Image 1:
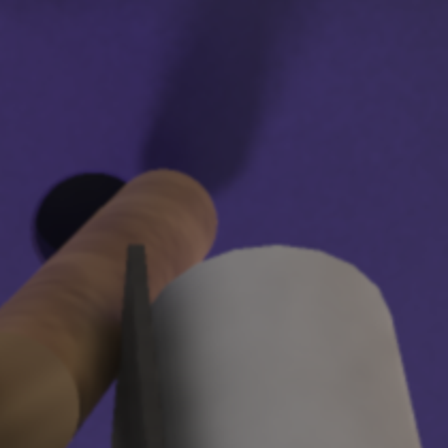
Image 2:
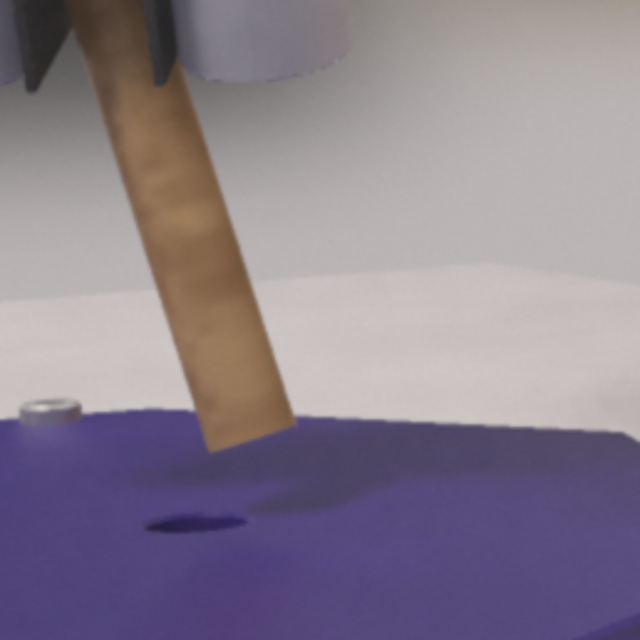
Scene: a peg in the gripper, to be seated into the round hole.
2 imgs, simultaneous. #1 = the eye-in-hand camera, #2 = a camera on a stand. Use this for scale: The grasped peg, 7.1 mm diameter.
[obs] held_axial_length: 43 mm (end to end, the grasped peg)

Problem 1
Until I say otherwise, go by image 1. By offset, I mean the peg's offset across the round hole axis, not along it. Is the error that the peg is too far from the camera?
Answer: No

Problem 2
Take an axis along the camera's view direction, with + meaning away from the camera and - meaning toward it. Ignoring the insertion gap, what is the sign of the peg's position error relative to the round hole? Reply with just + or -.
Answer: -

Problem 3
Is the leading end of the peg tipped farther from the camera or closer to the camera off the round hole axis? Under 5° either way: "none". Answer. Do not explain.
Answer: Farther

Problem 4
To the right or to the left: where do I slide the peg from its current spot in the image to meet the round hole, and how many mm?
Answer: To the left, 4.8 mm

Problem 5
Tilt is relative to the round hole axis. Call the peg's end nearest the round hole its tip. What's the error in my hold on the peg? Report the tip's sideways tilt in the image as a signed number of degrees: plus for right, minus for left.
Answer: 14°
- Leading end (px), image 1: (163, 222)
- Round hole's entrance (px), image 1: (92, 229)
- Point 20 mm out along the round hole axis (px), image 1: (112, 327)
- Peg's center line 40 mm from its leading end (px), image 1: (21, 387)
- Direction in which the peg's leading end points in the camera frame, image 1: [0.30, -0.27, 0.91]
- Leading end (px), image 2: (253, 438)
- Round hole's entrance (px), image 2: (196, 522)
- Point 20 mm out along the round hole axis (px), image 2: (181, 263)
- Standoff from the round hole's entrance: 6.0 mm
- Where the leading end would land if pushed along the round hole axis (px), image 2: (257, 514)
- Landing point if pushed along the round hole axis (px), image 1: (156, 196)
